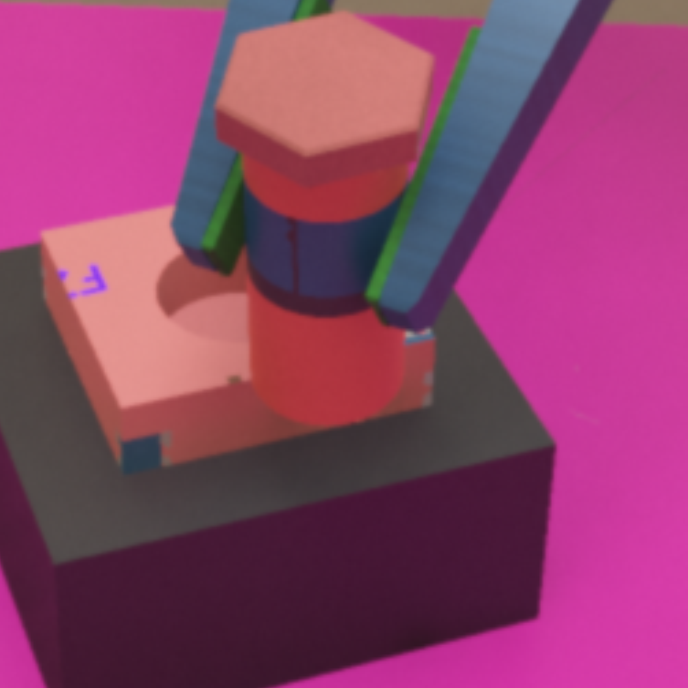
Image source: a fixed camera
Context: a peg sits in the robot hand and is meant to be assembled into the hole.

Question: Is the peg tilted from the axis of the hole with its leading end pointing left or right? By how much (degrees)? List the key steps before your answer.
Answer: Leading end at (327, 369)
30 mm back along its center line: (326, 197)
If it were straight, that would be at (332, 182)
The difference has a component of 5.8 px left
At about 8.15 px/mm, that's 5.8 / 8.15 = 0.7 mm
Its tail end leans asin(0.7 / 30) = 1° that way, so its leading end points right
=> right, 1°

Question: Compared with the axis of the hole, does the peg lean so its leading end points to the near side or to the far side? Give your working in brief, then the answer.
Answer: If it were straight, the peg would be seen about 50° from end-on
It's seen about 44° from end-on
Its tail end leans 50 - 44 = 6° to the near side, so its leading end points to the far side
=> far side

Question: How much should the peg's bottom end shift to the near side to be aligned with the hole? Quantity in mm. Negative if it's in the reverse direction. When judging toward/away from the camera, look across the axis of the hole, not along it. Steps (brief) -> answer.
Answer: Leading end at (327, 369), hole at (239, 289)
Gap along the axis ≈ 8.8 mm
Pushed straight in, it lands at (325, 420)
Its miss has a component of 130.1 px to the near side
Scale that way ≈ 4.66 px/mm
Offset = 130.1 / 4.66 = 27.9 mm
=> -27.9

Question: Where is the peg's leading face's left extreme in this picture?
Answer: (250, 369)

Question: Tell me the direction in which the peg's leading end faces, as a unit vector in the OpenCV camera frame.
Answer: [-0.01, 0.73, 0.68]

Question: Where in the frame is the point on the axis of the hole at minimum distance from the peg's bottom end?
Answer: (239, 239)
